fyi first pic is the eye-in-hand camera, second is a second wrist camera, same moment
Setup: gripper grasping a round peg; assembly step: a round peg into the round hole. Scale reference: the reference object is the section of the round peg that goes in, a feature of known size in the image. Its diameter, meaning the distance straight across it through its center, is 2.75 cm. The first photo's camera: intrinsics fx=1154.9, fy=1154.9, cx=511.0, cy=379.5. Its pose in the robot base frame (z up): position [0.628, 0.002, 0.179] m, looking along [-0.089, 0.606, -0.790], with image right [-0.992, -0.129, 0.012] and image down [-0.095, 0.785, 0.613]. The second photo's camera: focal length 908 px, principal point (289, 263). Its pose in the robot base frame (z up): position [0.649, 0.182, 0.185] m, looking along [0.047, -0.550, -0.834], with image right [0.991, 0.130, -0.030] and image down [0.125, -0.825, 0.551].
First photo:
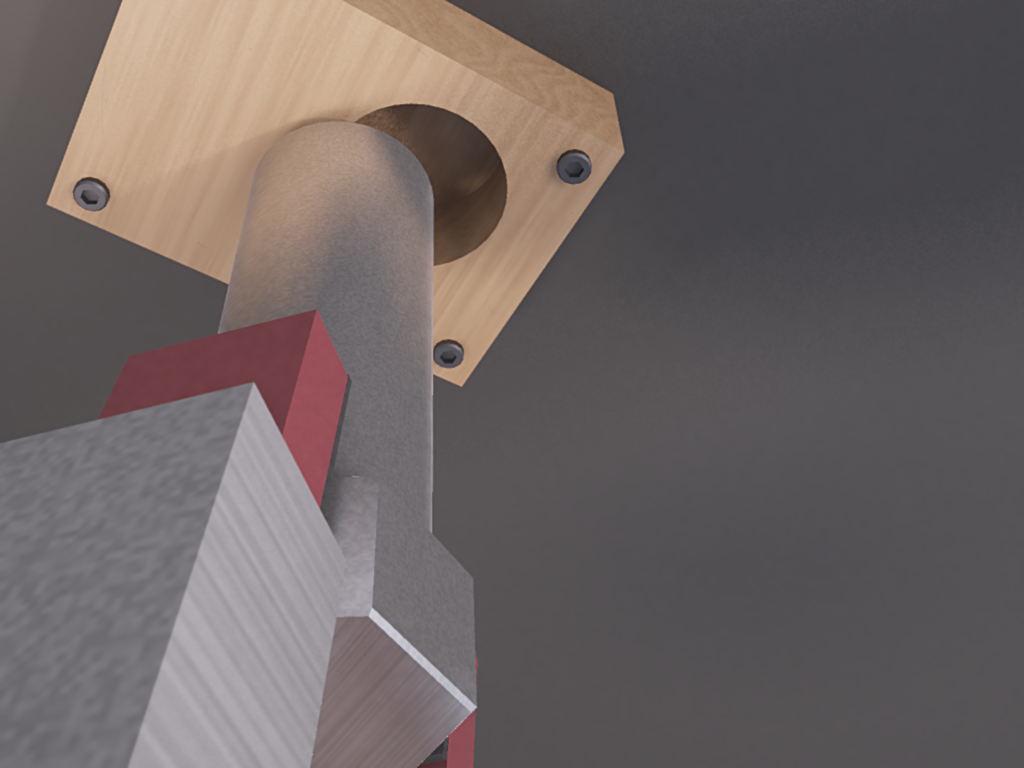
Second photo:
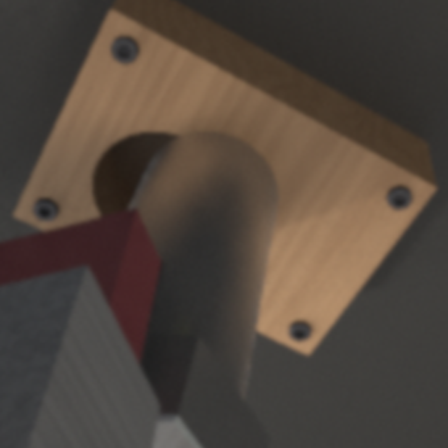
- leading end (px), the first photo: (343, 202)
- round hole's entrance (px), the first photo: (416, 189)
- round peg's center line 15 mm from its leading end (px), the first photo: (336, 260)
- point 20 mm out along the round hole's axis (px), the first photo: (408, 258)
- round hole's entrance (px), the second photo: (159, 193)
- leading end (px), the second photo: (211, 194)
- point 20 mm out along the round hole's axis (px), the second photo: (143, 245)
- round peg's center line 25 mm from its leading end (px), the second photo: (191, 254)
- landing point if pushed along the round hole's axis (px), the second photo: (212, 189)
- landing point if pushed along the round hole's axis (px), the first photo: (344, 195)
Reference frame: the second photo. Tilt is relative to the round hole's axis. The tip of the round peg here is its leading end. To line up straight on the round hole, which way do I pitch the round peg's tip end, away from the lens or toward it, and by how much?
Toward the lens, 2.9°
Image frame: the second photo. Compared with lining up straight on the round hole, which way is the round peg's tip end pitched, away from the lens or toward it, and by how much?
Away from the lens, 2.9°
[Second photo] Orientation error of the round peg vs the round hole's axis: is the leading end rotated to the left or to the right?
right
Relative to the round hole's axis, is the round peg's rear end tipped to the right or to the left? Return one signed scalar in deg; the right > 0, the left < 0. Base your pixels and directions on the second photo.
-3.0
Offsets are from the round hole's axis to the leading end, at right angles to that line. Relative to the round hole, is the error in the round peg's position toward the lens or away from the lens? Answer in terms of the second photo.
Toward the lens
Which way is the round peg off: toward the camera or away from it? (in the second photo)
Toward the camera, 4.1 mm.
